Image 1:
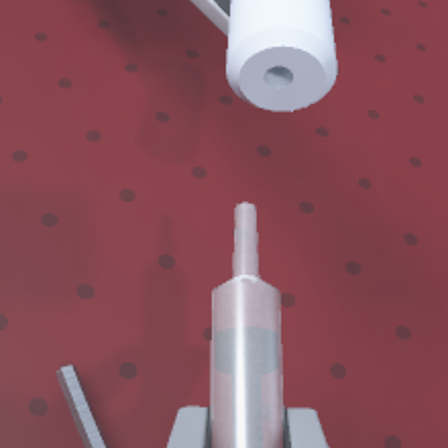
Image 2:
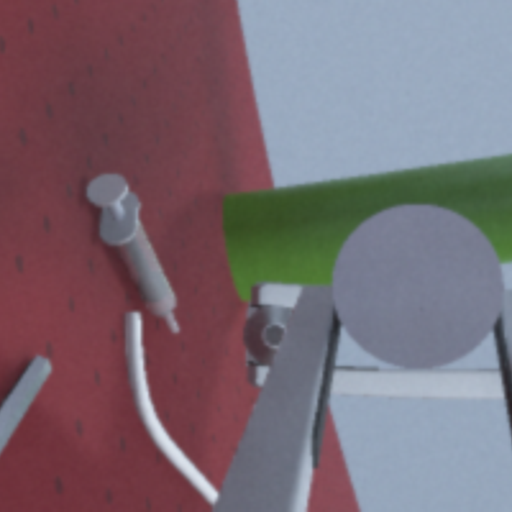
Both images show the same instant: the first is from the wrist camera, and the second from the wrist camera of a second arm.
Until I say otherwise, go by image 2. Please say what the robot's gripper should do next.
Tilt the held syringe's rear end 9 degrees to the right, pivoting on its tip. Shift the held syringe 25.9 mm to the right and 5.9 mm toward the top of the picture. Then push it straight in.
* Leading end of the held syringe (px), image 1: (245, 207)
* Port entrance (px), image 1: (278, 77)
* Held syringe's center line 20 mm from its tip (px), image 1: (246, 299)
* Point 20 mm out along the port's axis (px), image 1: (280, 155)
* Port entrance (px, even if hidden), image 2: (420, 308)
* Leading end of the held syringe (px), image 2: (275, 335)
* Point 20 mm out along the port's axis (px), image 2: (419, 314)
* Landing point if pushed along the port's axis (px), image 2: (266, 334)
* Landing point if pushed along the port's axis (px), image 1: (246, 167)
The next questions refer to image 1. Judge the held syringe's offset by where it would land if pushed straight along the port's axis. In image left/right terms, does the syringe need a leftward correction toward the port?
No
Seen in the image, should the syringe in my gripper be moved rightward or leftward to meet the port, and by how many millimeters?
Rightward, 6.4 mm
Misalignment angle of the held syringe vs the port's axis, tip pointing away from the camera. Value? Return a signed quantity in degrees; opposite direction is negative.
-9
